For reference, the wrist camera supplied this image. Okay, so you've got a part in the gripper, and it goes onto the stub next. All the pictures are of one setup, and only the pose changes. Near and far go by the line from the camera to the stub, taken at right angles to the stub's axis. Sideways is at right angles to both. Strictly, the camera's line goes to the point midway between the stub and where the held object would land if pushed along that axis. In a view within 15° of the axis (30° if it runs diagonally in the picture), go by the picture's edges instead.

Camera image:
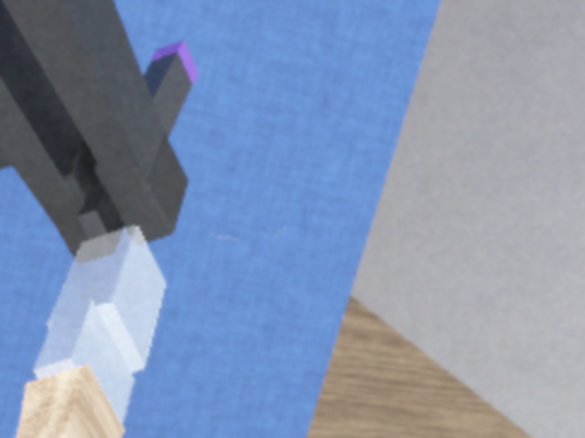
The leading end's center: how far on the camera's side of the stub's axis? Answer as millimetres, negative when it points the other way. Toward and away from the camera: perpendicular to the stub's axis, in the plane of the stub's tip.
+4.9
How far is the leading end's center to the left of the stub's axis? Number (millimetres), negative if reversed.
-7.0
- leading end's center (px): [124, 263]
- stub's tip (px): [93, 226]
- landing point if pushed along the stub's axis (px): [142, 220]
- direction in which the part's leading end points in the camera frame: [-0.05, -0.44, 0.90]
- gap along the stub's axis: 14.7 mm

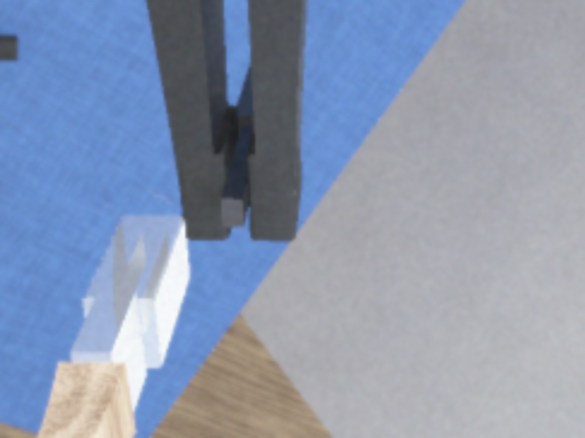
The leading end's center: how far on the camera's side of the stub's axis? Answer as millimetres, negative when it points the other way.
-4.3
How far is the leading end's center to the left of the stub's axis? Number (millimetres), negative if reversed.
+9.9
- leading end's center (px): [156, 247]
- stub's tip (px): [232, 213]
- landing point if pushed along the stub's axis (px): [167, 217]
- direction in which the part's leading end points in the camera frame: [0.01, -0.47, 0.88]
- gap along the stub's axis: 10.1 mm

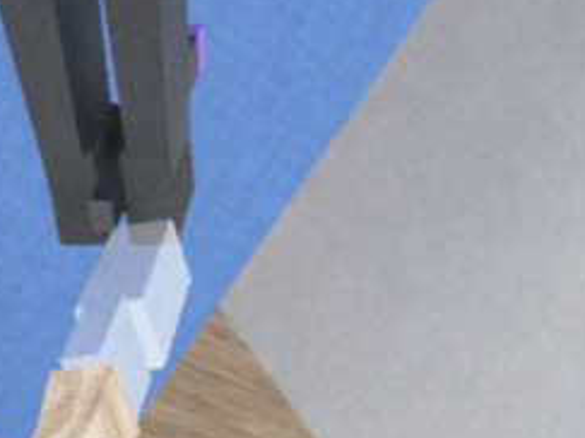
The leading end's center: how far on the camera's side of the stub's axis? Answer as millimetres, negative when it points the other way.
-2.4
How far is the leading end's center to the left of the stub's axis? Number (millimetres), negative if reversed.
-9.4
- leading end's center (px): [152, 254]
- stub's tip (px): [101, 216]
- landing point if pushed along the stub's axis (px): [152, 252]
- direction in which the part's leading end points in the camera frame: [0.00, -0.46, 0.89]
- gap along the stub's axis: 0.5 mm

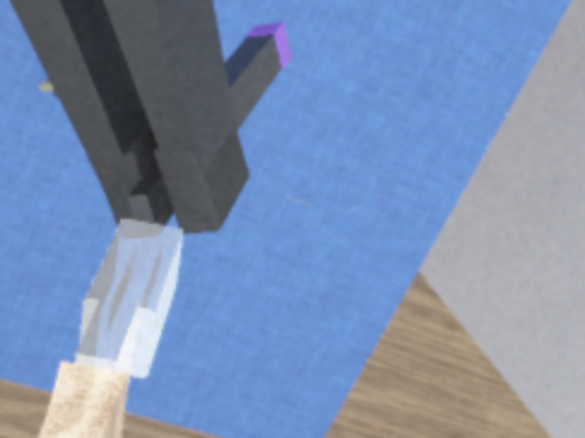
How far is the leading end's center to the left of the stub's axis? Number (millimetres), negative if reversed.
-5.3
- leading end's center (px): [148, 254]
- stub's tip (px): [141, 209]
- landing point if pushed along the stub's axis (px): [177, 214]
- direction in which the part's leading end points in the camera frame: [0.00, -0.46, 0.89]
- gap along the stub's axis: 13.3 mm

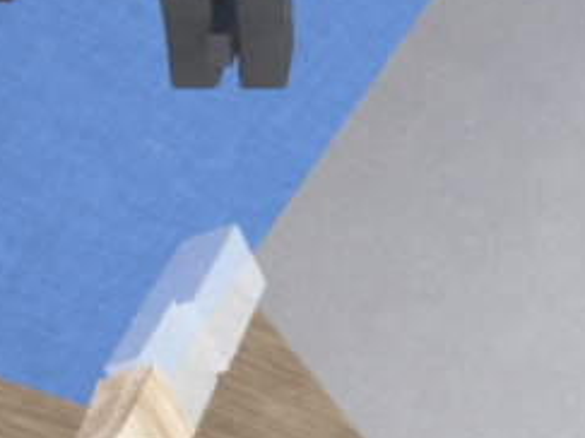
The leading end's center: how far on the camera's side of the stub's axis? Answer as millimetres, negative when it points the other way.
-26.9
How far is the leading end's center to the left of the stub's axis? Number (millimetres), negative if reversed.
-10.6
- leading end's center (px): [224, 261]
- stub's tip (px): [219, 50]
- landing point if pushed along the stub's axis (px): [236, 213]
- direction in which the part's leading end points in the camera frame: [0.13, -0.44, 0.89]
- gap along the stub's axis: 16.7 mm

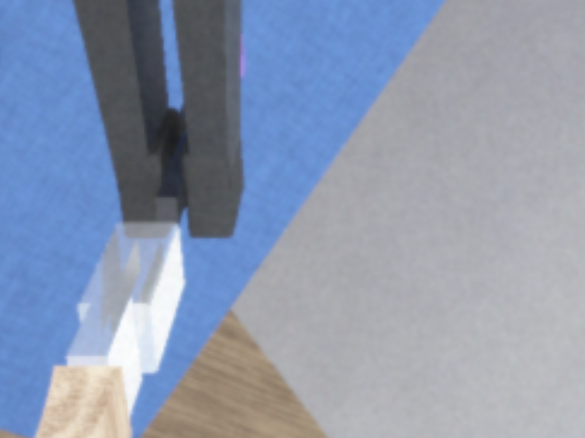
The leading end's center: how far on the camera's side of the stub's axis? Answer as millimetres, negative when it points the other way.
0.0
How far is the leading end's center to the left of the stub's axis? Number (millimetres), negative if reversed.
0.0
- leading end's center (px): [150, 254]
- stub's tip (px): [167, 211]
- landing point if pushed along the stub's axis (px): [167, 211]
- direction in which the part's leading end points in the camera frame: [0.00, -0.46, 0.89]
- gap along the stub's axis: 14.7 mm
